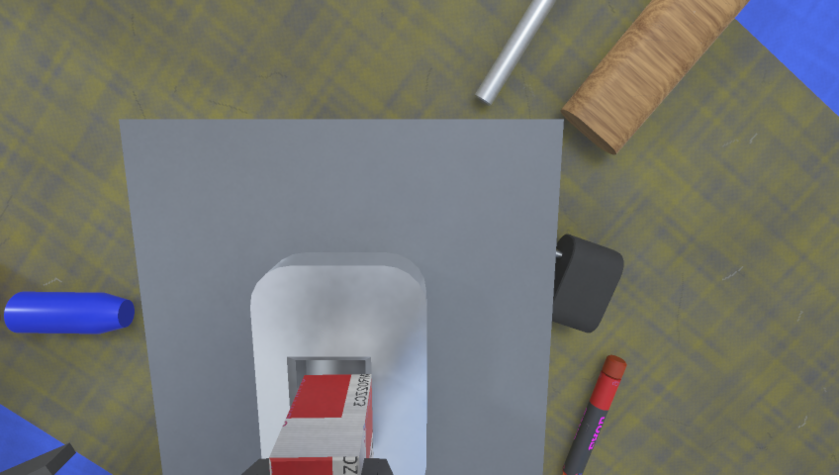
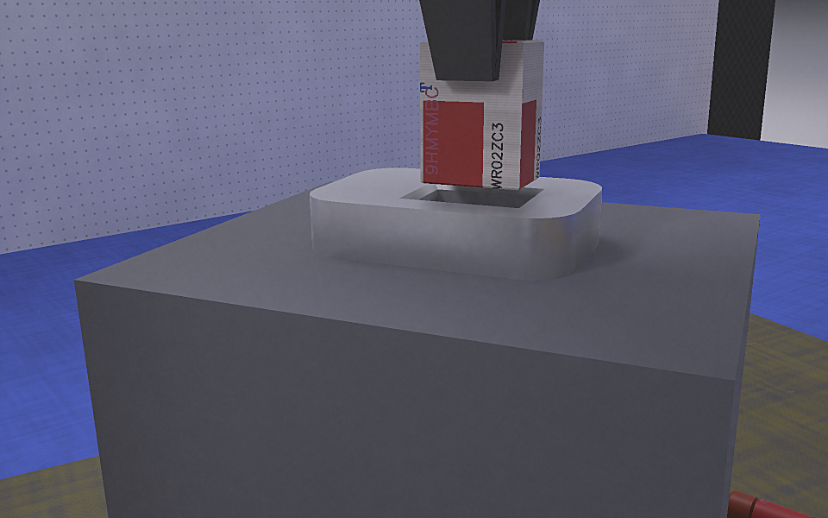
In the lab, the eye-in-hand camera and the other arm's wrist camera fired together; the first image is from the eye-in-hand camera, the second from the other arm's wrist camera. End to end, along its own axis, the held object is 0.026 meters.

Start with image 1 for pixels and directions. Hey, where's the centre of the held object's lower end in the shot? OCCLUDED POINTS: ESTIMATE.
(339, 417)

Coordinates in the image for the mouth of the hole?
(331, 408)

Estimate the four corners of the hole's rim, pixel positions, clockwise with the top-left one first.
(293, 363), (364, 363), (366, 452), (298, 452)

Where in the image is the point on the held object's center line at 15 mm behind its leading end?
(328, 466)

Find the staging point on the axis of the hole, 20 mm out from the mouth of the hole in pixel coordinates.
(309, 474)

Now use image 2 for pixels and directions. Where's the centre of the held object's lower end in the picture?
(480, 181)

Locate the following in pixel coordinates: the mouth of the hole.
(473, 193)

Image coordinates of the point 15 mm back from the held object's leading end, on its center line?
(482, 102)

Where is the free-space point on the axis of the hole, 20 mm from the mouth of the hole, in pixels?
(473, 87)

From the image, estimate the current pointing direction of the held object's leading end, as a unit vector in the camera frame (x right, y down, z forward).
[0.00, 0.96, 0.27]

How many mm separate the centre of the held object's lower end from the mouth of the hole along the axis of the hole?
2 mm

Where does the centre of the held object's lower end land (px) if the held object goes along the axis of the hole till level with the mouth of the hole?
(480, 191)

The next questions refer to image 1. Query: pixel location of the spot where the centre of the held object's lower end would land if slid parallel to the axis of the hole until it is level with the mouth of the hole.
(341, 411)

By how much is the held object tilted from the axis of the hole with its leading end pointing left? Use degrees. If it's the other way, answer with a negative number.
1.4

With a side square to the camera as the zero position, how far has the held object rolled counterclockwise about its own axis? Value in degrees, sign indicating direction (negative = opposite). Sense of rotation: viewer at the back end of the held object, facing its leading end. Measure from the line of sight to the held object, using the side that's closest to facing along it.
14.0

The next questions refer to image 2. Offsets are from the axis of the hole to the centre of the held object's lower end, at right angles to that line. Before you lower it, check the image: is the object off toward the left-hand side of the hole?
No

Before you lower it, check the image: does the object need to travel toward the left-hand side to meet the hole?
Yes
